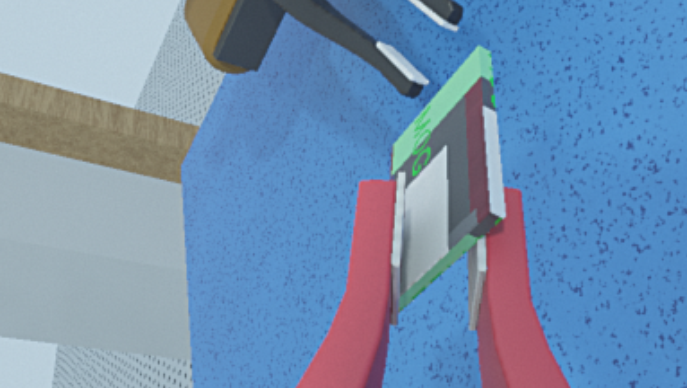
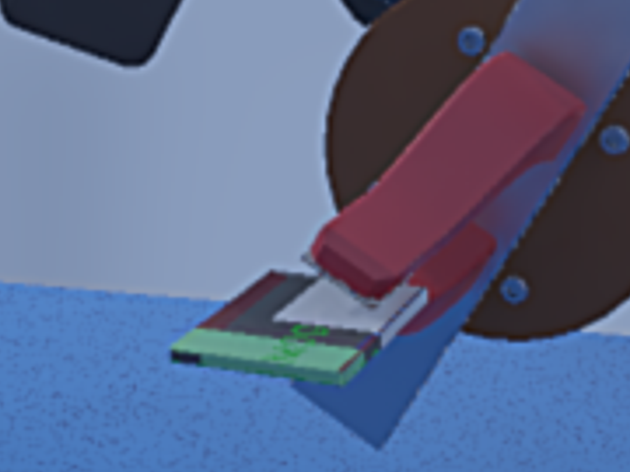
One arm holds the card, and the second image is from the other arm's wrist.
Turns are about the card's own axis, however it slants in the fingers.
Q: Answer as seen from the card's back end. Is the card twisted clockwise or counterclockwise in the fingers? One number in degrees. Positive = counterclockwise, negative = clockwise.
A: -30.6
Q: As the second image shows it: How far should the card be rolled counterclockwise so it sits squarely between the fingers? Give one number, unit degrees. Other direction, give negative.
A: -30.6
